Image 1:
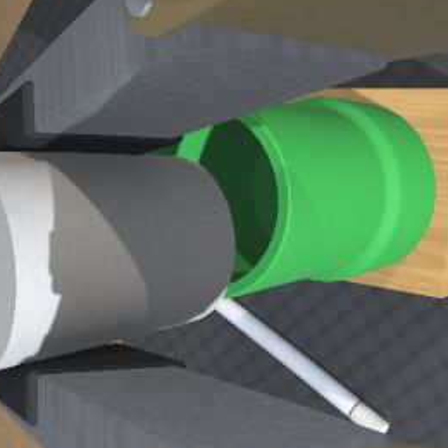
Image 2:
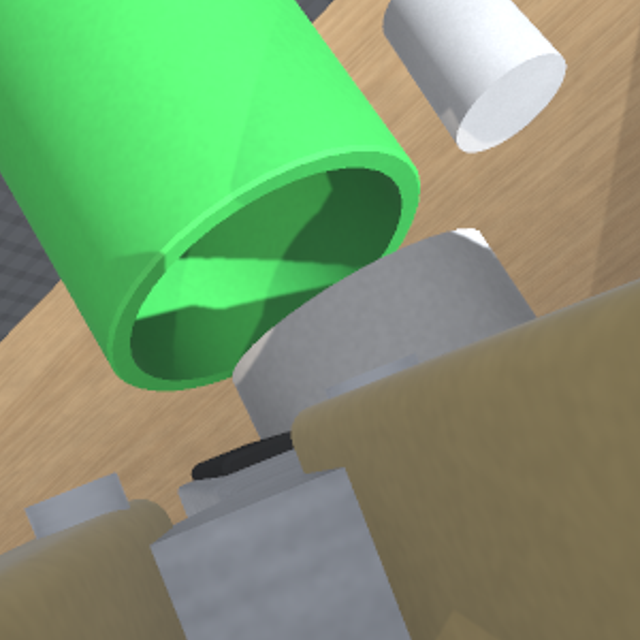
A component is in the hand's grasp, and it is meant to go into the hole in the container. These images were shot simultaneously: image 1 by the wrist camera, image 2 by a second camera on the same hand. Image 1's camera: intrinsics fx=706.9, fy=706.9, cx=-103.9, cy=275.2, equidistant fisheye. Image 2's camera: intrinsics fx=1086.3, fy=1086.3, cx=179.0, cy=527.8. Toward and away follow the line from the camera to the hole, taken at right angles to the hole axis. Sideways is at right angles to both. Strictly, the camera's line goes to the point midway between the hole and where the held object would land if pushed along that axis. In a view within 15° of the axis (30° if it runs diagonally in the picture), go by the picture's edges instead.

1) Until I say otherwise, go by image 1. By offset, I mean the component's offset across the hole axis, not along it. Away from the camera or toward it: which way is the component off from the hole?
away
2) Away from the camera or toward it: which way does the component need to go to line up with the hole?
toward
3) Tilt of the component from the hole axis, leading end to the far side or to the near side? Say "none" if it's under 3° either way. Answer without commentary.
Near side
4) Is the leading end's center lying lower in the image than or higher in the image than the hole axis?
Lower
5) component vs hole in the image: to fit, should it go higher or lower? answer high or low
high
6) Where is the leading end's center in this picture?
(177, 239)
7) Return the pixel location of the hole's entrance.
(203, 198)
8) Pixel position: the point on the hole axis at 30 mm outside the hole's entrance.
(82, 208)
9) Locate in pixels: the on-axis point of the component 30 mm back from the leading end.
(26, 256)
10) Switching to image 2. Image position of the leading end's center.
(355, 313)
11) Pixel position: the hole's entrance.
(267, 284)
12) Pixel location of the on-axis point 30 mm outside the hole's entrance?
(425, 529)
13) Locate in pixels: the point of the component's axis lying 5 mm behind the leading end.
(379, 355)
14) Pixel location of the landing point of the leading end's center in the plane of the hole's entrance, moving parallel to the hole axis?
(323, 264)
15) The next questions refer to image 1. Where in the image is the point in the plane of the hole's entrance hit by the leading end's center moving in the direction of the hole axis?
(199, 236)
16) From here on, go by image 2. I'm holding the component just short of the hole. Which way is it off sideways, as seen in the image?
Right.
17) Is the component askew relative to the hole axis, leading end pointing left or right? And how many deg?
Right, 4°
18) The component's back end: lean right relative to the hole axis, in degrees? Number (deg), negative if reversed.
-4
